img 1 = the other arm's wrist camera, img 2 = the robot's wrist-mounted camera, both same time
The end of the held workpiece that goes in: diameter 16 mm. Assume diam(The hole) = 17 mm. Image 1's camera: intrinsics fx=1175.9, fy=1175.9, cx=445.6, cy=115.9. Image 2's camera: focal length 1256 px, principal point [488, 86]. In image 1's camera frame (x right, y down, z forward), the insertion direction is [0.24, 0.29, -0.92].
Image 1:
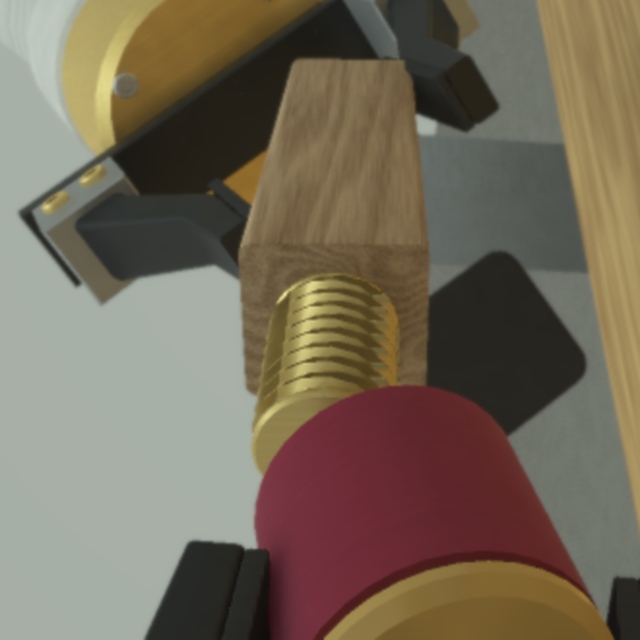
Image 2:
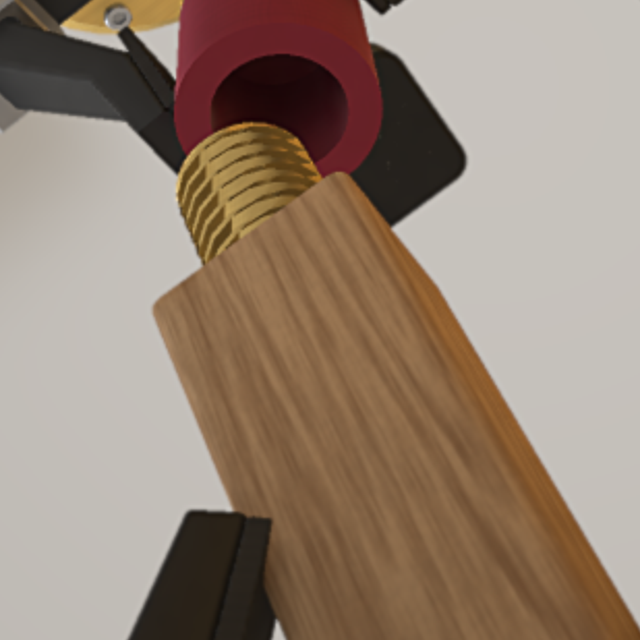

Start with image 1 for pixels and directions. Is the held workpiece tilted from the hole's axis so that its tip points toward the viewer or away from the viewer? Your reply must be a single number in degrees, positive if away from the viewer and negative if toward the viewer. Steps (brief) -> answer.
Tip at [324, 452]
50 mm back along its center line: [344, 209]
If it were straight, that would be at [273, 258]
The difference has a component of 30.2 px toward the viewer
At about 6.38 px/mm, that's 30.2 / 6.38 = 4.7 mm
Its tail end leans asin(4.7 / 50) = 5° that way, so its tip points away from the viewer
So: +5

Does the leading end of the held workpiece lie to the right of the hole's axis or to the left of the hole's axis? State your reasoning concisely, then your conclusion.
Tip at [324, 452], hole at [390, 505]
Gap along the axis ≈ 13.5 mm
Pushed straight in, it lands at [345, 532]
Its miss has a component of 50.3 px to the left
Scale that way ≈ 10.78 px/mm
Offset = 50.3 / 10.78 = 4.7 mm
So: left

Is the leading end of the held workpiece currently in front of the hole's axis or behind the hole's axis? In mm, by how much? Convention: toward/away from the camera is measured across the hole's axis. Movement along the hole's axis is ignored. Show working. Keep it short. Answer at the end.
Tip at [324, 452], hole at [390, 505]
Gap along the axis ≈ 13.5 mm
Pushed straight in, it lands at [345, 532]
Its miss has a component of 10.6 px away from the viewer
Scale that way ≈ 8.81 px/mm
Offset = 10.6 / 8.81 = 1.2 mm
So: behind, 1.2 mm

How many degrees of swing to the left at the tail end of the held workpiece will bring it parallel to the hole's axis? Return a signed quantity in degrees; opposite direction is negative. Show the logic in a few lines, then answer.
Tip at [324, 452]
50 mm back along its center line: [344, 209]
If it were straight, that would be at [273, 258]
The difference has a component of 81.1 px to the right
At about 7.04 px/mm, that's 81.1 / 7.04 = 11.5 mm
Its tail end leans asin(11.5 / 50) = 13° that way, so its tip points to the left
So: +13

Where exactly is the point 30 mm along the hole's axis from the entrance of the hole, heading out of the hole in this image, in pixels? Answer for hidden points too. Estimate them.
[339, 352]

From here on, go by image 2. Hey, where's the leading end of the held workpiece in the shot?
[242, 179]

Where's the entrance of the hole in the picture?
[280, 114]

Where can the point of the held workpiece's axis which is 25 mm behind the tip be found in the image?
[311, 315]

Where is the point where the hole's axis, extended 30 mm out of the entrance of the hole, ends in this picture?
[292, 262]

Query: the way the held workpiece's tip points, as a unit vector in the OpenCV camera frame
[-0.42, -0.48, 0.77]

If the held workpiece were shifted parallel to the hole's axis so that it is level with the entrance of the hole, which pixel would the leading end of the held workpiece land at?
[240, 118]

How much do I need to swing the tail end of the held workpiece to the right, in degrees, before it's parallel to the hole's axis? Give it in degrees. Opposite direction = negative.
-14

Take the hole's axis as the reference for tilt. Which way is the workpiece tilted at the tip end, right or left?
Left
